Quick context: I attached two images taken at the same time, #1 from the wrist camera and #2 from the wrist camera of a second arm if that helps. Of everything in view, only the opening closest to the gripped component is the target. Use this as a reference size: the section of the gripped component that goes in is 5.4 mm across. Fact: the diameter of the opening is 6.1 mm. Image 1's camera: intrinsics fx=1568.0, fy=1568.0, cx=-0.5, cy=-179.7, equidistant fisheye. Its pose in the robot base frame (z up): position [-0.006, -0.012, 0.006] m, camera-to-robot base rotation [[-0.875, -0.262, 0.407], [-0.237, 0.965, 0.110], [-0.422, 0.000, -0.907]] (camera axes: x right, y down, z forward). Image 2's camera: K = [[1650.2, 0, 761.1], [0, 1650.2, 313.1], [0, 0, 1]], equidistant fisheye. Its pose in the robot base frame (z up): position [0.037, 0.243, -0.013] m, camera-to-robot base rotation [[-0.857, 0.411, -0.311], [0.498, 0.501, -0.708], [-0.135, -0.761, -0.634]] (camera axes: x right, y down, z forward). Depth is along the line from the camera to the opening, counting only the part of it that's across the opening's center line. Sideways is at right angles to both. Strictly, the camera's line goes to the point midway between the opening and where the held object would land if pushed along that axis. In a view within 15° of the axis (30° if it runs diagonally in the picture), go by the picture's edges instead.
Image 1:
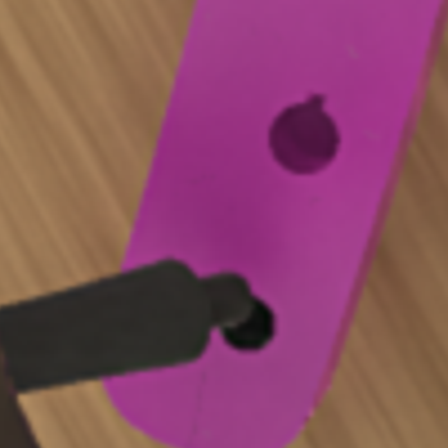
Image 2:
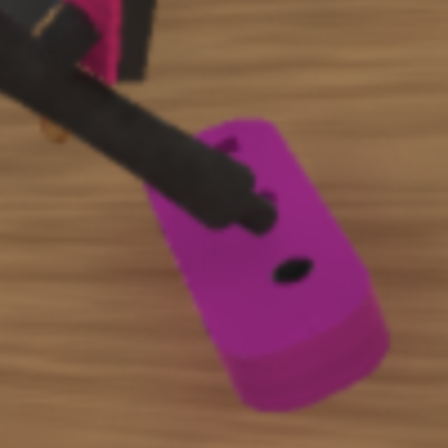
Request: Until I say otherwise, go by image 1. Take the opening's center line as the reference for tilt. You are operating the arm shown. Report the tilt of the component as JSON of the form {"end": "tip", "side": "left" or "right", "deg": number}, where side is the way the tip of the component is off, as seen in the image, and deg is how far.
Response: {"end": "tip", "side": "right", "deg": 31}
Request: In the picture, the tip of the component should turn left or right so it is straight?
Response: left
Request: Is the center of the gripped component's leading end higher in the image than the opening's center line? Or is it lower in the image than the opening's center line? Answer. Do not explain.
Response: higher
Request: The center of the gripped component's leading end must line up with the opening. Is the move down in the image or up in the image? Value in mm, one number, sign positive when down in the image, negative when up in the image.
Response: +4.9
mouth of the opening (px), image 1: (246, 323)
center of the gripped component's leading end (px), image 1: (236, 296)
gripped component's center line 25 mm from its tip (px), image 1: (25, 346)
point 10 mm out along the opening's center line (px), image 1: (217, 354)
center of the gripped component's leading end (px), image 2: (265, 220)
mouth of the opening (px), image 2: (292, 270)
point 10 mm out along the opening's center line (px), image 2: (270, 213)
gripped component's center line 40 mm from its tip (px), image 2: (54, 87)
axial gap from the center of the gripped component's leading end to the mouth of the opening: 6.3 mm
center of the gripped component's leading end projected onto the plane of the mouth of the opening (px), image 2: (279, 255)
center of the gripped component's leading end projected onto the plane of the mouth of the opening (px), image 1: (254, 278)
